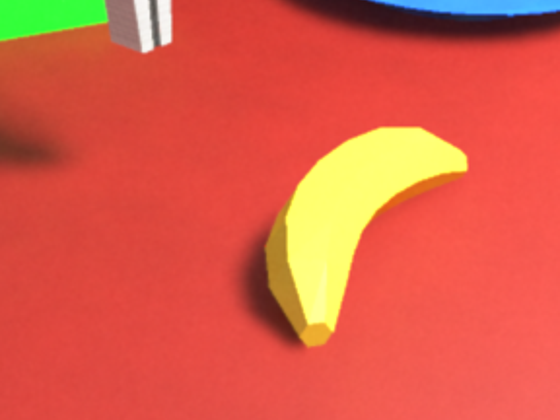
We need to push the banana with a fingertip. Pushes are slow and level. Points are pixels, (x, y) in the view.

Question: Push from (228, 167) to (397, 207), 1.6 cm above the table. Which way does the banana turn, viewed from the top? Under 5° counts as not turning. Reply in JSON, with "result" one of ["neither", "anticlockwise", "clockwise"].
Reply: {"result": "clockwise"}
